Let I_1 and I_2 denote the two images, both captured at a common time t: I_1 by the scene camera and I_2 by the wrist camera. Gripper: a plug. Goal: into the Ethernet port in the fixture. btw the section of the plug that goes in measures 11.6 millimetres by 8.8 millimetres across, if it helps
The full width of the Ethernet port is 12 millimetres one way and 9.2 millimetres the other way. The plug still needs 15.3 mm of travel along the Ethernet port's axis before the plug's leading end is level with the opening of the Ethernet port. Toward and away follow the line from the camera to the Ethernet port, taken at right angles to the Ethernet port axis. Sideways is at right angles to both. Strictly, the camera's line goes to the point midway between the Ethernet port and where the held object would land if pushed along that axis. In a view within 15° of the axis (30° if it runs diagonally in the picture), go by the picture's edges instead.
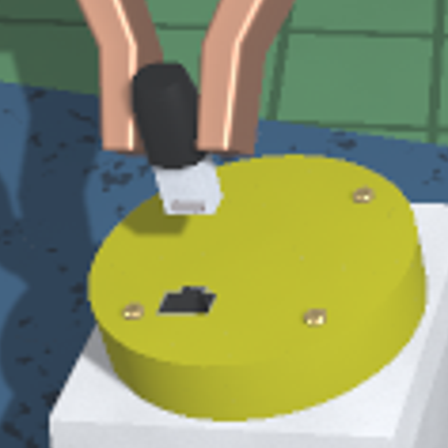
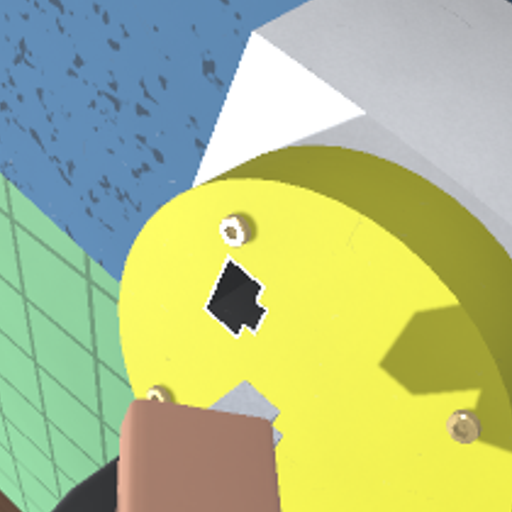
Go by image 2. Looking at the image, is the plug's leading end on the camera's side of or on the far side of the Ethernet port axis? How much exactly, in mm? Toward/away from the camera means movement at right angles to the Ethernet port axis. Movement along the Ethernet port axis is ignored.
camera's side, 4.6 mm

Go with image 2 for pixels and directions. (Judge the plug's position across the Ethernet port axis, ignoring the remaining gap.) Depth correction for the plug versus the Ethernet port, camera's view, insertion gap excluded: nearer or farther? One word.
farther

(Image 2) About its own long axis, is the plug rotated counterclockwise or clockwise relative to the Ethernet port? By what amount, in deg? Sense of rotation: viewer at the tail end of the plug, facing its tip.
0 degrees

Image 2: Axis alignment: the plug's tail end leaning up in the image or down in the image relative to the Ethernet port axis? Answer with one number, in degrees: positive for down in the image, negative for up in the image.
0

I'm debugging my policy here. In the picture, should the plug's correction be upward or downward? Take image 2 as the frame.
Upward

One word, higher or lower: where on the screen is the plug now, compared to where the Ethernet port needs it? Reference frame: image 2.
lower
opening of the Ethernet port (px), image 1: [186, 303]
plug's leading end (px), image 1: [194, 205]
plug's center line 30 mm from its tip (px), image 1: [164, 98]
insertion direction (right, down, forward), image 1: [0.22, 0.73, 0.65]
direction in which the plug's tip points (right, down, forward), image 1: [0.22, 0.73, 0.65]
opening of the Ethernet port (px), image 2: [233, 298]
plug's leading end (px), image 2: [249, 418]
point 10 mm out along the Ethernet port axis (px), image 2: [192, 325]
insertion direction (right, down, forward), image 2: [0.66, -0.37, 0.65]
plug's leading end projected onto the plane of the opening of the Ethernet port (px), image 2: [310, 367]
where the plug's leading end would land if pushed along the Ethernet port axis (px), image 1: [209, 257]
